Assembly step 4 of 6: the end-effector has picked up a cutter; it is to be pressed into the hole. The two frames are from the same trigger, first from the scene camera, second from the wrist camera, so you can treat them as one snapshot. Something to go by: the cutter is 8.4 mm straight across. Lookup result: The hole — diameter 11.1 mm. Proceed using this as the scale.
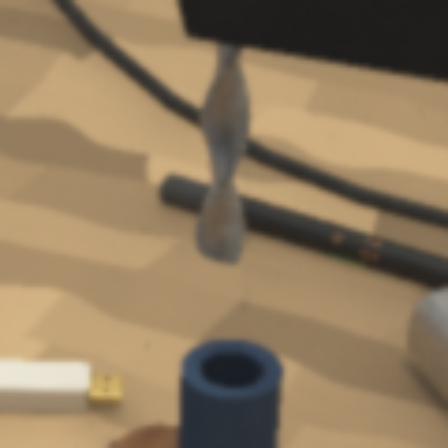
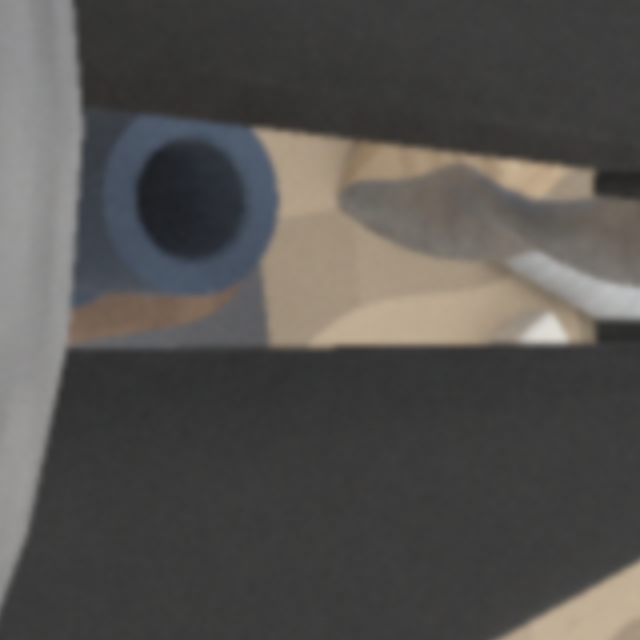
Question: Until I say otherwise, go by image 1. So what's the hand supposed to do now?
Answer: Swing the cutter's tail end 6.1 degrees to the near side, pivoting on its leading end. Shift the cutter 3.3 mm right and 2.4 mm to the near side. Then guide it straight in.
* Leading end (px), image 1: [218, 256]
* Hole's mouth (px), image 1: [231, 368]
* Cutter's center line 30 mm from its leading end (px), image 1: [226, 89]
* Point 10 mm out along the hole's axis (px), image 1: [234, 320]
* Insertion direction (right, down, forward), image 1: [-0.05, 0.79, 0.61]
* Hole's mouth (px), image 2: [194, 198]
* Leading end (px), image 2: [375, 200]
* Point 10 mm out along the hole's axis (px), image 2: [258, 197]
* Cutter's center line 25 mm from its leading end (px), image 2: [583, 227]
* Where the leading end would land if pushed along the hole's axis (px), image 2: [233, 201]
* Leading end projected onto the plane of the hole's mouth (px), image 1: [213, 359]
